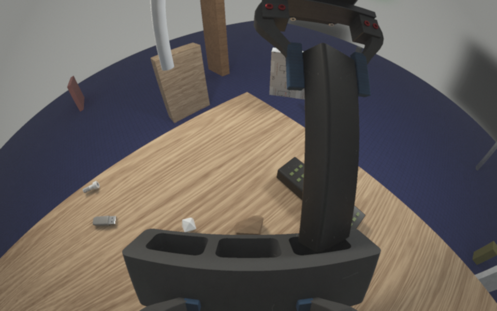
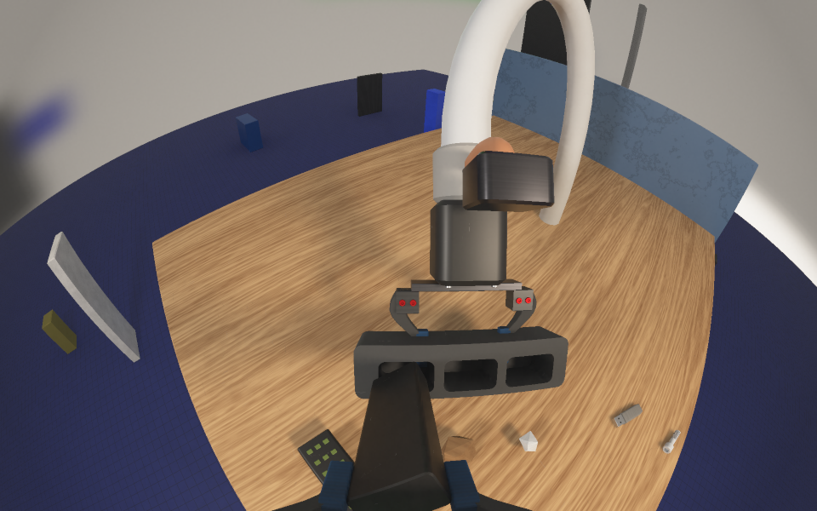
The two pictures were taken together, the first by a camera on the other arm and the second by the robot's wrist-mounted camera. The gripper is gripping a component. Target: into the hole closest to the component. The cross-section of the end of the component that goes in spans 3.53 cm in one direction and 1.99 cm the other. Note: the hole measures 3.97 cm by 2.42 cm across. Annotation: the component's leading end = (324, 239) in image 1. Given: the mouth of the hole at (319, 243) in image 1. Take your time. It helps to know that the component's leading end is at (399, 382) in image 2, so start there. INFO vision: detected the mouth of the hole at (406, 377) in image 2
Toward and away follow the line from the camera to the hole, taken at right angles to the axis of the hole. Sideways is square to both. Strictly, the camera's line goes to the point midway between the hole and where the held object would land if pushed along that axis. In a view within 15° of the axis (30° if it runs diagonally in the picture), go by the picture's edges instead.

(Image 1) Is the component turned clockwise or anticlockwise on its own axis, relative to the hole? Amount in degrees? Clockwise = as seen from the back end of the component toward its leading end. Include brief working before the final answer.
Across its leading end, its midline runs from (315, 235) to (335, 244)
Matched to the hole, that would run from (320, 233) to (329, 246)
So it's rolled about 28° anticlockwise
So: 28° anticlockwise

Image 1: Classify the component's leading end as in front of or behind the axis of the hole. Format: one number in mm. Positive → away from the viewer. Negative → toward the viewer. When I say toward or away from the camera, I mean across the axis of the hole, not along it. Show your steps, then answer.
Image 1: leading end at (324, 239), hole at (319, 243)
Image 2: leading end at (399, 382), hole at (406, 377)
Let g be the gap along the axis, d the offset away from image 1's camera, and s the offset to the right in image 1
s ≈ 3.0 mm
In image 1 it looks 2.8 mm out along the axis: 0.87 g + 0.49 d - 0.01 s = 2.8
In image 2 it looks 2.8 mm out along the axis: 0.37 g + 0.82 d - 0.45 s = 2.8
Solving: g = 0.5 mm, d = 4.8 mm
So: 4.8

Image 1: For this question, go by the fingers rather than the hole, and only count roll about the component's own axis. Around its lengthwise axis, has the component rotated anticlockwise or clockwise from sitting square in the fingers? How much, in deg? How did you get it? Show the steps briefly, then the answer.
Across its leading end, its midline runs from (315, 235) to (335, 244)
Square in the fingers, that would run from (320, 233) to (329, 246)
So it's rolled about 28° anticlockwise
So: 28° anticlockwise
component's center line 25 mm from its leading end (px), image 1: (329, 205)
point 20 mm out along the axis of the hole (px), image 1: (323, 215)
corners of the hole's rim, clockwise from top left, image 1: (287, 237), (338, 232), (354, 248), (294, 256)
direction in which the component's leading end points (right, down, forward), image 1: [-0.01, 1.00, 0.06]
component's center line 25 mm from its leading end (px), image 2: (399, 397)
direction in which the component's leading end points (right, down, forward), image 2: [-0.02, 0.00, 1.00]
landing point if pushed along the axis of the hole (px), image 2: (399, 381)
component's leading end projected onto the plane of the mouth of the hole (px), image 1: (324, 240)

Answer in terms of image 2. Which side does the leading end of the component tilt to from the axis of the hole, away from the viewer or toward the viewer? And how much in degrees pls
1° toward
